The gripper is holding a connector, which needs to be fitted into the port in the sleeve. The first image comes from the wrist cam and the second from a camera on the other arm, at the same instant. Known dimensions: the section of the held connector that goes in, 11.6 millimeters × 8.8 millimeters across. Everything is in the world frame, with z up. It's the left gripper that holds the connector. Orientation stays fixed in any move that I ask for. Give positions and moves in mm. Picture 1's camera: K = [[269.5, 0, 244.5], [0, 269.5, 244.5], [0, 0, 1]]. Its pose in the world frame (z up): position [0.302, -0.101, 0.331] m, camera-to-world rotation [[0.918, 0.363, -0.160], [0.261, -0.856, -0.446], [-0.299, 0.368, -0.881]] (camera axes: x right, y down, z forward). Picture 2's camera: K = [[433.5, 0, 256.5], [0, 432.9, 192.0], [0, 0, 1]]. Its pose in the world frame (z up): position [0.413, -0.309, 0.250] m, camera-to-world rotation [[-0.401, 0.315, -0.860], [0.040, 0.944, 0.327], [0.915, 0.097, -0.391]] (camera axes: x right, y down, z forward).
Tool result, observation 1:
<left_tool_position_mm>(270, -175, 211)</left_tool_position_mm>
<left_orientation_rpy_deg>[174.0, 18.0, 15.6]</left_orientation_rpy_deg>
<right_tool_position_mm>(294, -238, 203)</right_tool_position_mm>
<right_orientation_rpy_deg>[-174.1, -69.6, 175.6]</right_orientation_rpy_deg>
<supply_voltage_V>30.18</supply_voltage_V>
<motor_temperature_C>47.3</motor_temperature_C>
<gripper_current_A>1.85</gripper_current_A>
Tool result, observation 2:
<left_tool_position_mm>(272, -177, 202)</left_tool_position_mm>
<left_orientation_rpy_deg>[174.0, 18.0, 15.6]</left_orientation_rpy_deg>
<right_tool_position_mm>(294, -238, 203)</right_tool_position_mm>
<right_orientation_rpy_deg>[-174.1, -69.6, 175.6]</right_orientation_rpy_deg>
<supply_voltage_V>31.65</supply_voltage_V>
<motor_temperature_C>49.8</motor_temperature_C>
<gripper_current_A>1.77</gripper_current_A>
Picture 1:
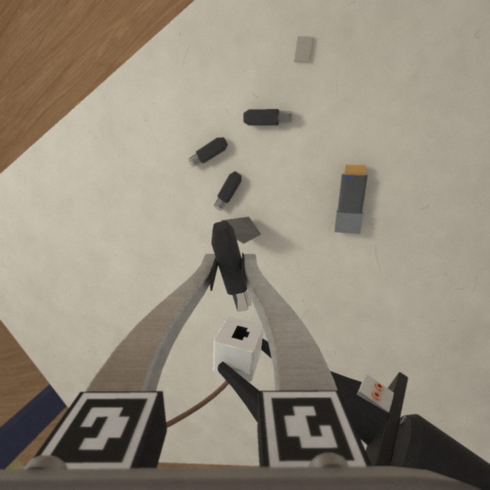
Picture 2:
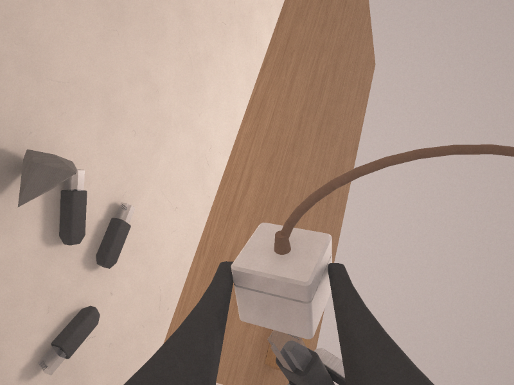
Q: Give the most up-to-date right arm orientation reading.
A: [-174.1, -69.6, 175.6]
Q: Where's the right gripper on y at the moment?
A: -238
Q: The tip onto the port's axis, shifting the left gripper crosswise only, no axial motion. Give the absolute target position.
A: (272, -177, 205)
